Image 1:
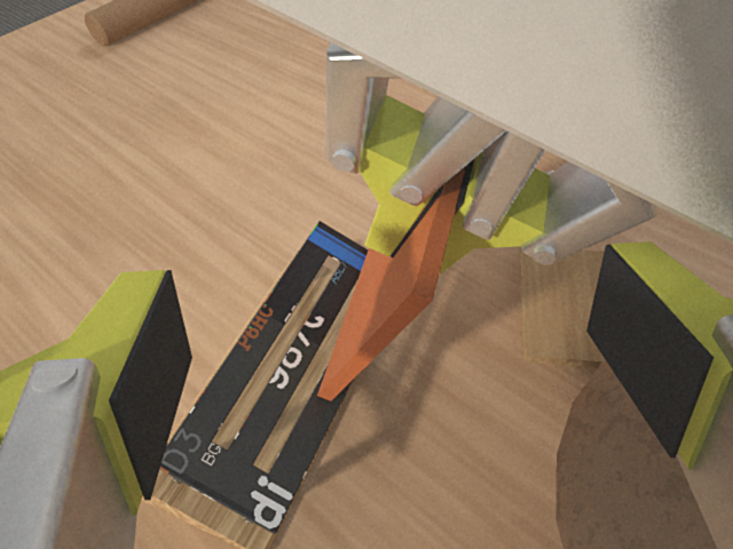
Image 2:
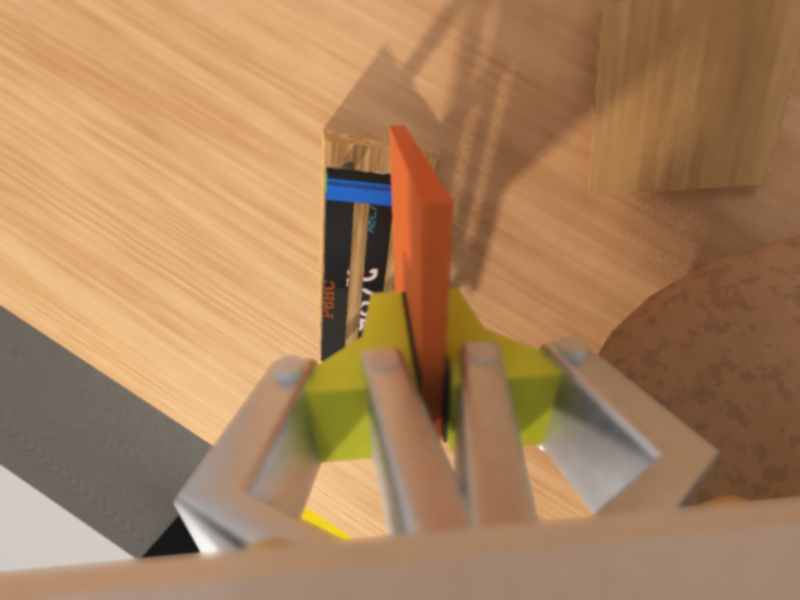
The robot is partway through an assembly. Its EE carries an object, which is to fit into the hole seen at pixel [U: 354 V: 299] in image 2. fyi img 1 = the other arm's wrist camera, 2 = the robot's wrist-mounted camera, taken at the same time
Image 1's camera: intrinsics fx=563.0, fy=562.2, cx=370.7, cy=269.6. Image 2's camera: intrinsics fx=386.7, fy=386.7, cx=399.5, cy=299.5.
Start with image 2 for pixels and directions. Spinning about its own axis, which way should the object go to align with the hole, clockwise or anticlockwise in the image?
It should go clockwise.
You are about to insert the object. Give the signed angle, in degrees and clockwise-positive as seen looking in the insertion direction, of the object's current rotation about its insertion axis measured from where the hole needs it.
-8.5°
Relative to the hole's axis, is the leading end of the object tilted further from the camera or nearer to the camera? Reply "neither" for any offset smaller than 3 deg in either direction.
neither
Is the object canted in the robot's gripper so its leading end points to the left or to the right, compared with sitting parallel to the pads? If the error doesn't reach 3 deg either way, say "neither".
neither
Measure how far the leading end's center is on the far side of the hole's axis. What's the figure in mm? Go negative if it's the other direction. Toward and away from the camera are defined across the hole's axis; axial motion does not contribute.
-22.0
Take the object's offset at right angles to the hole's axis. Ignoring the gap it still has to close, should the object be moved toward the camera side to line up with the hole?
No
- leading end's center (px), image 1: [358, 299]
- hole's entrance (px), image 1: [284, 339]
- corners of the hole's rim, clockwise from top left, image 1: [329, 253], [342, 260], [227, 449], [211, 441]
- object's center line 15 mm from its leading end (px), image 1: [374, 277]
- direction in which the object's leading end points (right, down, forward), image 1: [-0.33, 0.46, 0.82]
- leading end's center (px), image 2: [399, 240]
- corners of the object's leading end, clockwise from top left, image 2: [389, 125], [404, 125], [407, 326], [395, 327]
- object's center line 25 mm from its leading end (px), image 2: [407, 277]
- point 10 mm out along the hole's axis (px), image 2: [353, 314]
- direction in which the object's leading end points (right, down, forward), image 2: [-0.08, -0.53, 0.85]
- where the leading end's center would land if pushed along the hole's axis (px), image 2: [399, 239]
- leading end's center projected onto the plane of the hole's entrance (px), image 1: [356, 301]
